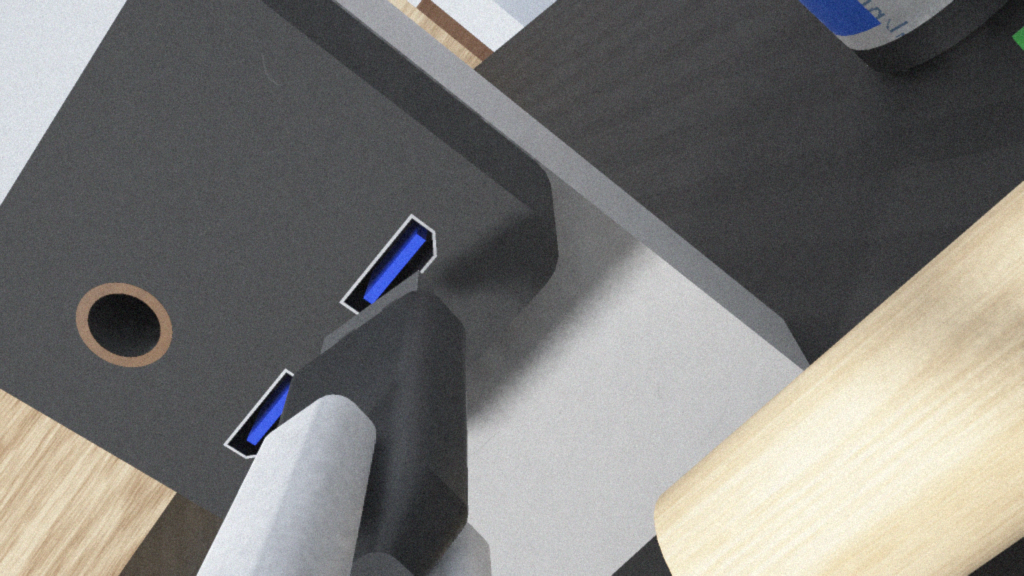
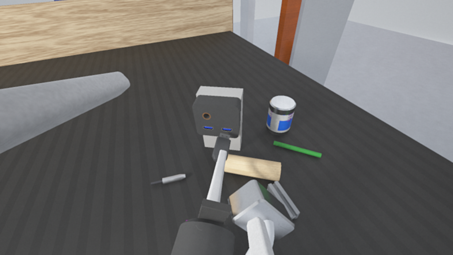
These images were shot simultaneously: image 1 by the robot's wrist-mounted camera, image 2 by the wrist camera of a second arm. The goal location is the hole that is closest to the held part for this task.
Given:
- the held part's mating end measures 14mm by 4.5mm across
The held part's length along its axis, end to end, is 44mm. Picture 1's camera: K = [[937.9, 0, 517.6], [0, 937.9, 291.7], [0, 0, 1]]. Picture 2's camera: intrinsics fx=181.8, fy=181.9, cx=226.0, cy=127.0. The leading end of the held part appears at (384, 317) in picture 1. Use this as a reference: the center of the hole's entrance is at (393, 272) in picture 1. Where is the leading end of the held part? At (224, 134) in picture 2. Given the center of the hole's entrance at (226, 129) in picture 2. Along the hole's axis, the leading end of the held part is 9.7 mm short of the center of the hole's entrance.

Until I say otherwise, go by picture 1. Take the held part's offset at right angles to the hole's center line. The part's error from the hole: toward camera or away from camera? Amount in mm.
Away from camera, 1 mm.

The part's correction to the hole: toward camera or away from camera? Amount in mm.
Toward camera, 1 mm.
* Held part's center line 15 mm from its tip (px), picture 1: (373, 388)
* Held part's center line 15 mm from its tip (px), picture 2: (222, 143)
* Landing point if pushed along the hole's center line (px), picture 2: (226, 130)
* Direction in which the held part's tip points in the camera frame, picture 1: [-0.06, -0.46, 0.89]

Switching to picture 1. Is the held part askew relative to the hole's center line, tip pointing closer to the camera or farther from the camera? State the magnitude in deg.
1 degree closer

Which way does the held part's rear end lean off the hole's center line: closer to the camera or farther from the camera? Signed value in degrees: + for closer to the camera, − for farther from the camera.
-1

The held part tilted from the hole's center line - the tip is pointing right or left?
Left

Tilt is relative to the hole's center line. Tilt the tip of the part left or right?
Right

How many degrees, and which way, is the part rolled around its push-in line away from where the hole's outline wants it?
14° clockwise.

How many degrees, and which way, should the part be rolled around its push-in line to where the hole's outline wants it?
14° counterclockwise.
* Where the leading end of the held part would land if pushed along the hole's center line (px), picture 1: (393, 282)
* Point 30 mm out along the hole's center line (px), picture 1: (356, 400)
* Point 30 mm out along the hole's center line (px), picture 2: (222, 145)

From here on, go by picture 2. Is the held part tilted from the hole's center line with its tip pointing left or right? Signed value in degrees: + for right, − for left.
-1
